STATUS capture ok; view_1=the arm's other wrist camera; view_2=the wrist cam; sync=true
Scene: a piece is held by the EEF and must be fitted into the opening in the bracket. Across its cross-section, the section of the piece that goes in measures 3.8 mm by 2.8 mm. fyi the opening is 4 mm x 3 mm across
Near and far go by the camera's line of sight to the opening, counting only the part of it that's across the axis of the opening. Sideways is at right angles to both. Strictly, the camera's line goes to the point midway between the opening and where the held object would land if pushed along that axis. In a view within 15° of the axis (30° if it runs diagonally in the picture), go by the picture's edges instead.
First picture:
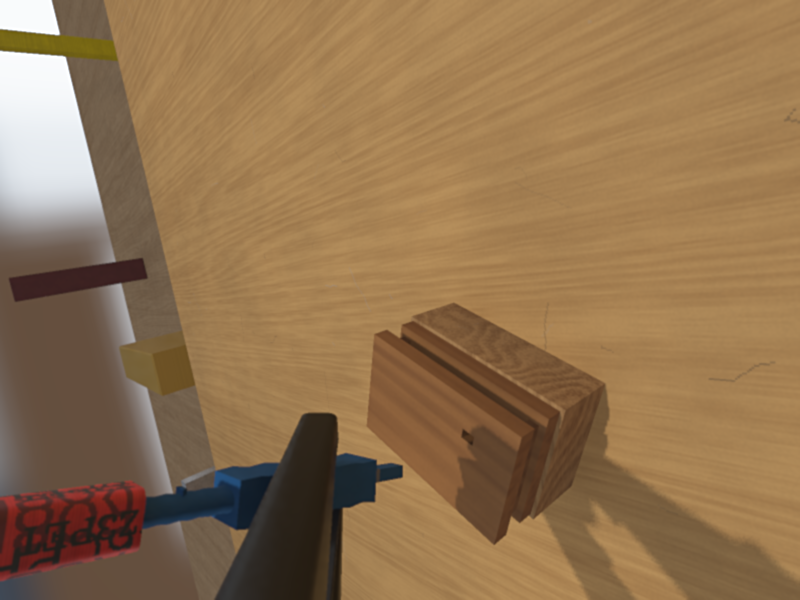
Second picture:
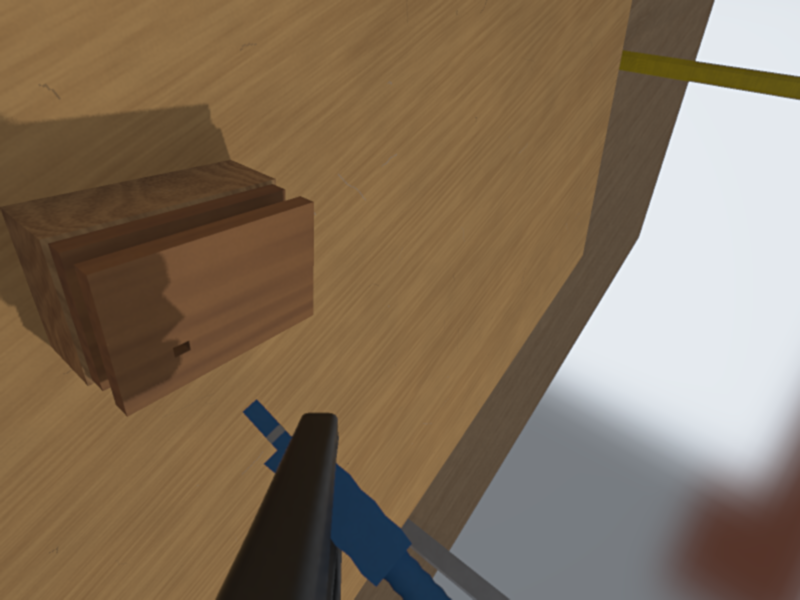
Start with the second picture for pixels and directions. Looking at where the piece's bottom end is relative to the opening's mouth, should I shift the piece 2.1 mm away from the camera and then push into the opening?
Not yet. That move goes the wrong way. Swing the piece's back end 8° up in the image and 20° toward the camera, pivoting on its leading end. Twist it 27° clockwise, as seen from its back end. Move the piece 2.1 mm toward the camera. Then slide it straight in.

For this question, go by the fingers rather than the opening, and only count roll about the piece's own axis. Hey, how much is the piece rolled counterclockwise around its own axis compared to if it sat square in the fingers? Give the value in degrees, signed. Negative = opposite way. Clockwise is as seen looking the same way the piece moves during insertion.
28
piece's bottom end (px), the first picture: [397, 470]
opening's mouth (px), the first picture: [467, 437]
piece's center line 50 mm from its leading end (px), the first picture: [175, 507]
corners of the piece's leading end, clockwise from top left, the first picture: [391, 462], [403, 465], [403, 477], [391, 474]
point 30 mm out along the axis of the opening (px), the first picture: [378, 490]
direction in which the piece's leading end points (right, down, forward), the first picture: [0.70, 0.15, 0.69]
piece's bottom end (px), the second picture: [250, 406]
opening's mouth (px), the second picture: [182, 349]
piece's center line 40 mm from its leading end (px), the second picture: [386, 554]
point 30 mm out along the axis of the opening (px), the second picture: [265, 416]
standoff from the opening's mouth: 24.0 mm
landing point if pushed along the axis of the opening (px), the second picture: [186, 353]
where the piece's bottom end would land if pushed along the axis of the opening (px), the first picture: [466, 429]

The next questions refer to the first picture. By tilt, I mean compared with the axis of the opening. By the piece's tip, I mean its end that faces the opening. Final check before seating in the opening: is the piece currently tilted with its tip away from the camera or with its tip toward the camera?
It is tilted with its tip 16° away from the camera.

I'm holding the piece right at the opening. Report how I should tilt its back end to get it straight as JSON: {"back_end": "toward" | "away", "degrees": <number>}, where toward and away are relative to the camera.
{"back_end": "away", "degrees": 16}

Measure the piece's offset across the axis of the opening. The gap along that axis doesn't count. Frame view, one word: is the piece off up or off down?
up

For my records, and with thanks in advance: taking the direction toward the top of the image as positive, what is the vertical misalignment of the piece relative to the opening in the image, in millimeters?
+1.7 mm
